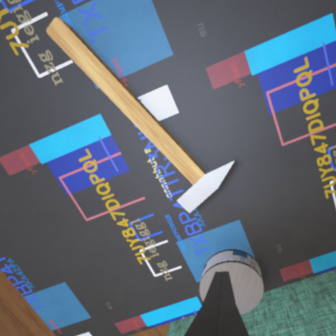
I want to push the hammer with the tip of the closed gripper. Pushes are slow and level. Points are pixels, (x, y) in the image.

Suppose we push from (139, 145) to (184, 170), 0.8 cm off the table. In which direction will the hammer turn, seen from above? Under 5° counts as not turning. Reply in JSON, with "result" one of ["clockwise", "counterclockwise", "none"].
{"result": "clockwise"}
